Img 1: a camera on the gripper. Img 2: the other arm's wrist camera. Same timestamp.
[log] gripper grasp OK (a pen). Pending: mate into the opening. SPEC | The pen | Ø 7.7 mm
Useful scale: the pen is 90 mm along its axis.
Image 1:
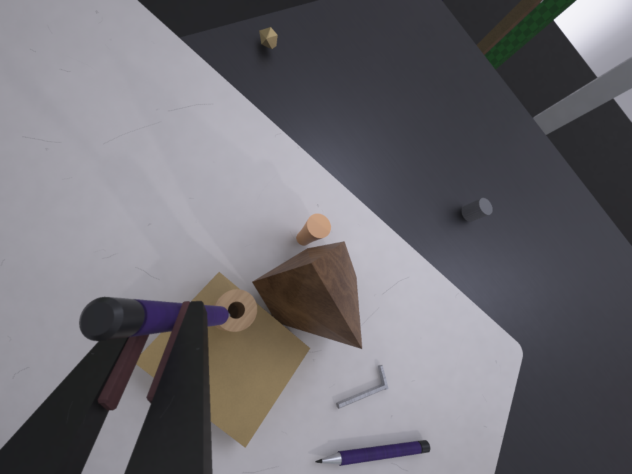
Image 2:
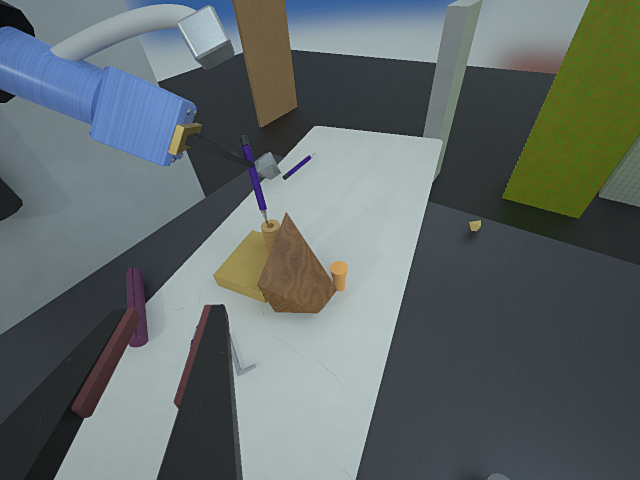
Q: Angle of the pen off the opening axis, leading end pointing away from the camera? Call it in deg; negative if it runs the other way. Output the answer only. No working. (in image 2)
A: -20
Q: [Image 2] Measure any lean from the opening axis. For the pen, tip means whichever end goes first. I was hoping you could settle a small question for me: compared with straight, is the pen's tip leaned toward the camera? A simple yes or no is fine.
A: Yes
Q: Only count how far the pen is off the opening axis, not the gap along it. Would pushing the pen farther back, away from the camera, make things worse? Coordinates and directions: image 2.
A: Yes
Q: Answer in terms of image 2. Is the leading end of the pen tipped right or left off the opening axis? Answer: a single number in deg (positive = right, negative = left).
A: 1
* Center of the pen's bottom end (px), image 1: (229, 315)
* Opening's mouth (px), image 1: (236, 310)
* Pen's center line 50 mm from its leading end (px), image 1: (188, 316)
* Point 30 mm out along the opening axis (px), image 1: (246, 306)
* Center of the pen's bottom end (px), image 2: (267, 224)
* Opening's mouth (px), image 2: (270, 225)
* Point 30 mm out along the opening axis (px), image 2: (264, 202)
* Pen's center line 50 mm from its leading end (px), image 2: (254, 177)
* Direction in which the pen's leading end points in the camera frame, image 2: [0.18, 0.89, 0.42]
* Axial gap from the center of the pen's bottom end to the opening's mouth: 0.3 mm
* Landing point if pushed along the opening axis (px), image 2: (267, 224)
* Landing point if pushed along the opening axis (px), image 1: (229, 315)
